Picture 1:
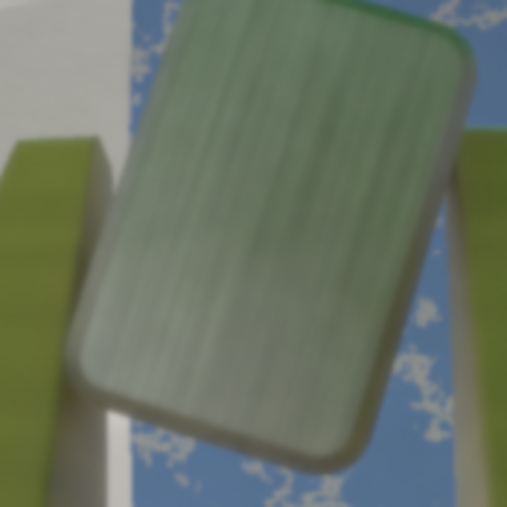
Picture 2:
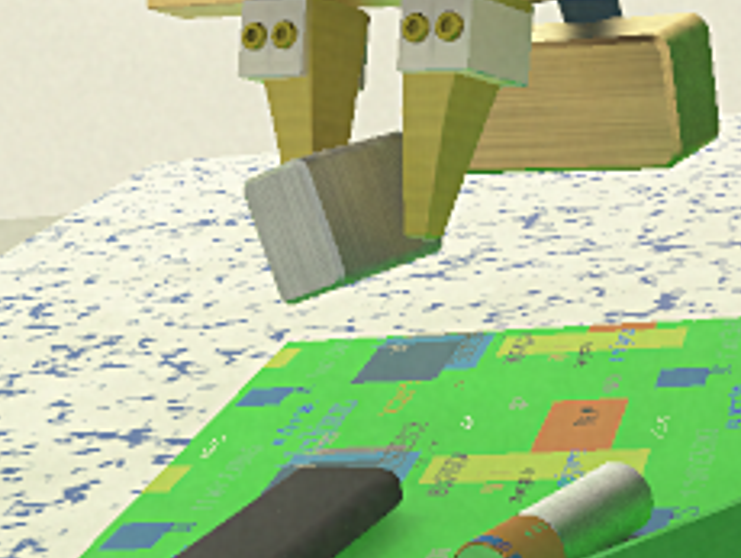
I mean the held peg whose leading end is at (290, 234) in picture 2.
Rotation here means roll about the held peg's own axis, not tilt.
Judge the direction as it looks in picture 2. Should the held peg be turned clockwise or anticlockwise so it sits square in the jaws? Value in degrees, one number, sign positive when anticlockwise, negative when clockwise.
-18

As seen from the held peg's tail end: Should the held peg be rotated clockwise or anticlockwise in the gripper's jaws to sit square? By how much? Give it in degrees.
18° anticlockwise

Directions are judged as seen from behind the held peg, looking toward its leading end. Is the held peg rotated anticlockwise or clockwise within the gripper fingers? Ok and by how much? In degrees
18° clockwise

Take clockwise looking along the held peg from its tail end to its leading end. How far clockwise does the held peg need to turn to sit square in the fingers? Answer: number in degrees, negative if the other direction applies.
-18
